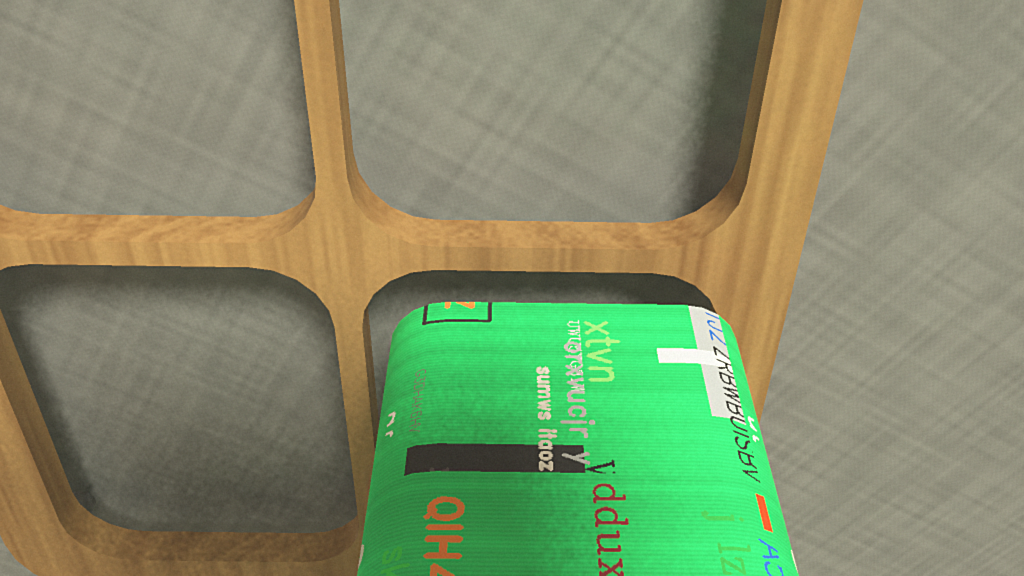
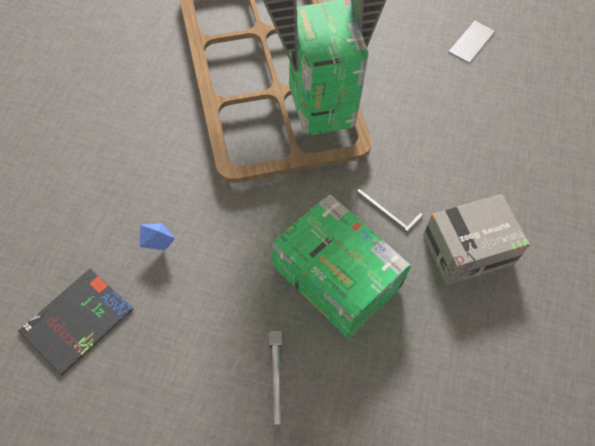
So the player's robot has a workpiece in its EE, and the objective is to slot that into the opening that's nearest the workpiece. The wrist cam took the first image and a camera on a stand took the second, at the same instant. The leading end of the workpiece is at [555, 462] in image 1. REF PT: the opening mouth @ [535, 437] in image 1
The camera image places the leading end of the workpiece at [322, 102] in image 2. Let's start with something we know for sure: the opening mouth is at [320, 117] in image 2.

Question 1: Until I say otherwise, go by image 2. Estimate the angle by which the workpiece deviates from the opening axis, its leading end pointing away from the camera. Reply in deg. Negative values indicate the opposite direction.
0
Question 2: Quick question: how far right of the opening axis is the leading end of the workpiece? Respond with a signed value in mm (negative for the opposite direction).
0.3
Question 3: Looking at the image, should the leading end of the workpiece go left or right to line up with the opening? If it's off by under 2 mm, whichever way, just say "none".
none
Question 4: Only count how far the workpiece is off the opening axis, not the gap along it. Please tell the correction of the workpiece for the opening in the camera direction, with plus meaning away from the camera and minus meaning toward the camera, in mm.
-7.0 mm
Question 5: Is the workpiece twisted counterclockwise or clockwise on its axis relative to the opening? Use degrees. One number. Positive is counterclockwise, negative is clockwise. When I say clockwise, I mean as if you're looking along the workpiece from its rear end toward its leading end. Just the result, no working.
0
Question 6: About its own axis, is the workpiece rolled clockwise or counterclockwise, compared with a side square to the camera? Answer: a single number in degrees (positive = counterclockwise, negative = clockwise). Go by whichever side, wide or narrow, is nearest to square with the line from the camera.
19
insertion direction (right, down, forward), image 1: [0.00, -0.62, 0.78]
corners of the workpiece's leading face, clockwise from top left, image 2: [286, 78], [339, 69], [359, 126], [304, 136]
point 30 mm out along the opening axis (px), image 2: [322, 93]
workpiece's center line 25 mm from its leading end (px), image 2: [324, 81]
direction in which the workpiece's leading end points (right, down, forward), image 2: [-0.03, 0.47, 0.88]
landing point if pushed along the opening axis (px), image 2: [321, 110]
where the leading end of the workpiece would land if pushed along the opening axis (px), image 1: [553, 407]
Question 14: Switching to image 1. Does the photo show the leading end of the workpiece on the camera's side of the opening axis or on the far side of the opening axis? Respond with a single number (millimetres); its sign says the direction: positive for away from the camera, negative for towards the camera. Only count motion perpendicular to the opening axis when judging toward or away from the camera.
-6.4
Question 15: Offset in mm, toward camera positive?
6.4 mm
